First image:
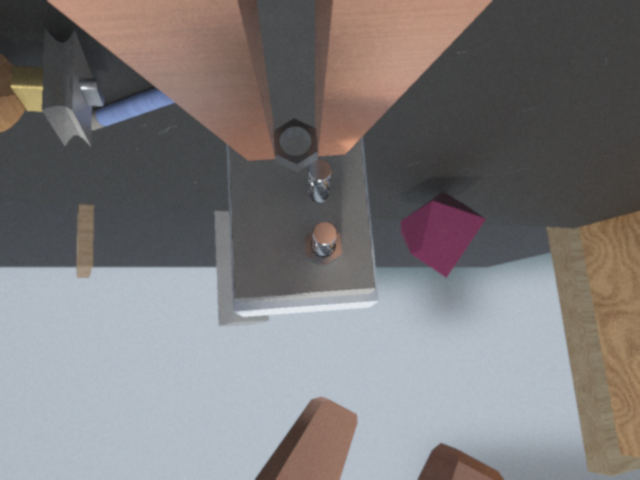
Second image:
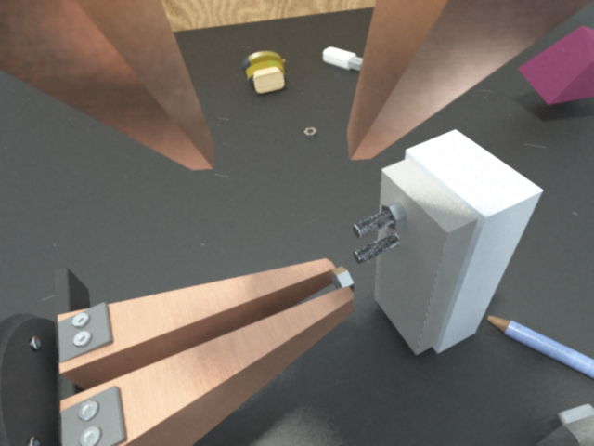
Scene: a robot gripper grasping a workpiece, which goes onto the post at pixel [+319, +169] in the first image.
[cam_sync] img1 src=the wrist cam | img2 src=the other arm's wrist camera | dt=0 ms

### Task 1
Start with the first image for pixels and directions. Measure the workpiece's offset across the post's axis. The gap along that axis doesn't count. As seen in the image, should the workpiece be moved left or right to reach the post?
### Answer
Right

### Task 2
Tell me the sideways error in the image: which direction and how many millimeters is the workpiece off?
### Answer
Left, 6 mm

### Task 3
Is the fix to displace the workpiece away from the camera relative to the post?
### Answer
No
